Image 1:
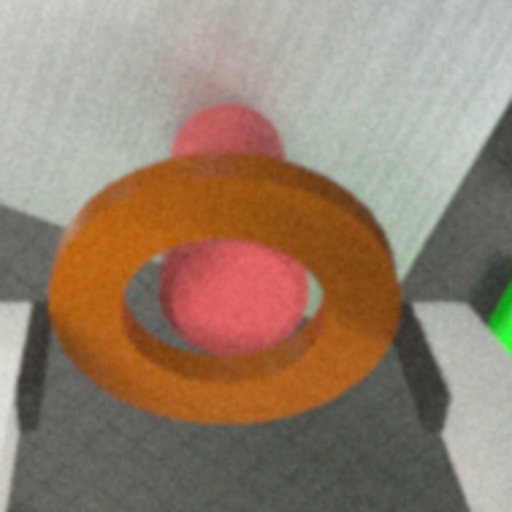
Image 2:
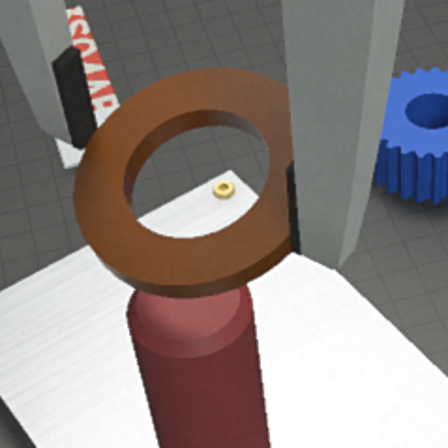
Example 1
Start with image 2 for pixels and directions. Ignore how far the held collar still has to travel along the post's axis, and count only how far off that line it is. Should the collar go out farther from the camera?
No
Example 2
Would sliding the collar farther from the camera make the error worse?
Yes
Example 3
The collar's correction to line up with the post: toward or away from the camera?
Toward
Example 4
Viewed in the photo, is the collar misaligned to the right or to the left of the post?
Right
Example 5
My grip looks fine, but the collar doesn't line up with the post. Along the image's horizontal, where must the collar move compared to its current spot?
To the left of it.
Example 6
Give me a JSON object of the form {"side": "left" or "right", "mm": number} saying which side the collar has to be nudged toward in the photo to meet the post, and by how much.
{"side": "left", "mm": 6}
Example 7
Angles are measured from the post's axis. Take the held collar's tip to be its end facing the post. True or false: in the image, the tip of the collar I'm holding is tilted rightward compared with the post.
True
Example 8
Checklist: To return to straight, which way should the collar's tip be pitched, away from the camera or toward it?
The tip should be pitched 11° toward the camera.
